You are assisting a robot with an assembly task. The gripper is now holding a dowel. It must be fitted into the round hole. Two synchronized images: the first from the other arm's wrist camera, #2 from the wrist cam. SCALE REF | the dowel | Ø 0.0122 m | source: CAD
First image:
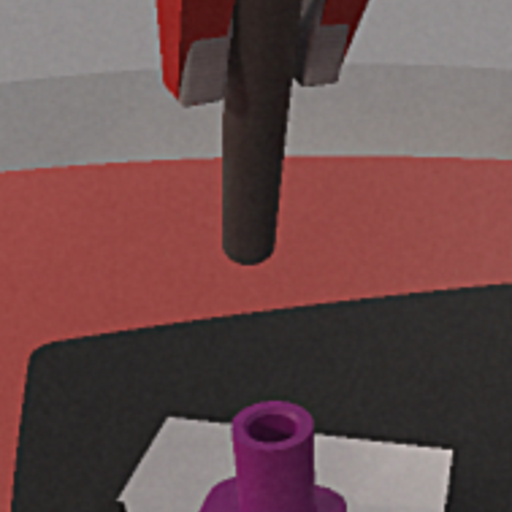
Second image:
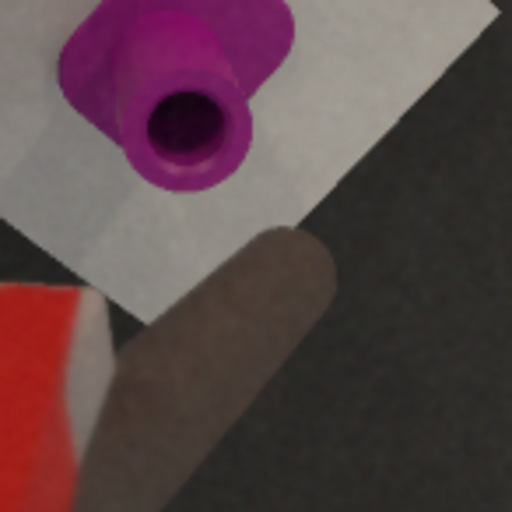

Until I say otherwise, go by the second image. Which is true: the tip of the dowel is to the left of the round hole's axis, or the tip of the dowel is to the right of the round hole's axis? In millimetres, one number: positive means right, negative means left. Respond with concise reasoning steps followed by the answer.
Leading end at (287, 275), round hole at (187, 131)
Gap along the axis ≈ 47.0 mm
Pushed straight in, it lands at (226, 127)
Its miss has a component of 37.9 px right
Scale that way ≈ 6.37 px/mm
Offset = 37.9 / 6.37 = 5.9 mm
Answer: 5.9
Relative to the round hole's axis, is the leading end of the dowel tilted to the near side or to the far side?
far side
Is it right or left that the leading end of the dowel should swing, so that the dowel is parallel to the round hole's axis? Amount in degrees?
25° left
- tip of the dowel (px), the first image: (248, 243)
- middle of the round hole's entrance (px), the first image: (272, 424)
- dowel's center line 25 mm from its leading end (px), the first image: (252, 171)
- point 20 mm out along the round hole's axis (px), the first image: (267, 356)
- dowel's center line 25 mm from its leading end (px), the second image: (211, 353)
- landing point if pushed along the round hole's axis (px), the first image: (259, 413)
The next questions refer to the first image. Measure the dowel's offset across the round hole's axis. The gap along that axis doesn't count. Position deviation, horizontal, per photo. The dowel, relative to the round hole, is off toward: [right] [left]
Left
